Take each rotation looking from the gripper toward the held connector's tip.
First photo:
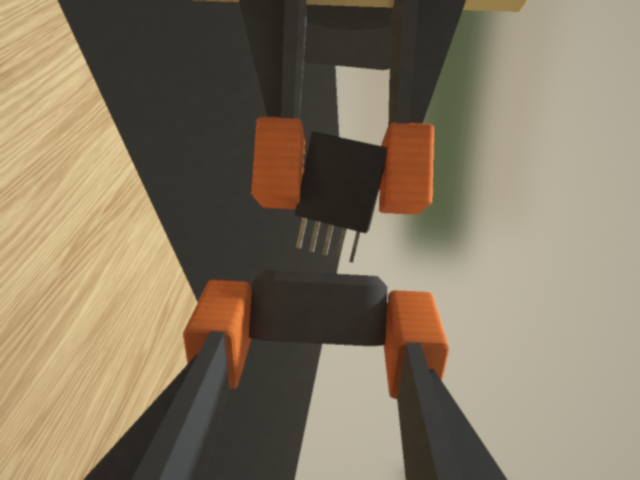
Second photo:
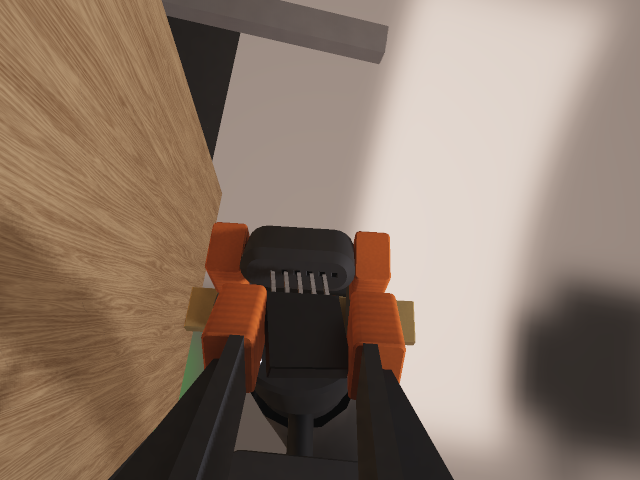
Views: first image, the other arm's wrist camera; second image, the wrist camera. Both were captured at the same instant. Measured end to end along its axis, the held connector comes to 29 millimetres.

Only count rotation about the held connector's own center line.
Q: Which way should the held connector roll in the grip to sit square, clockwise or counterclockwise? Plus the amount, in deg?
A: Counterclockwise, 12°

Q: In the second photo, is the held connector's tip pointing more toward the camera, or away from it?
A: Away
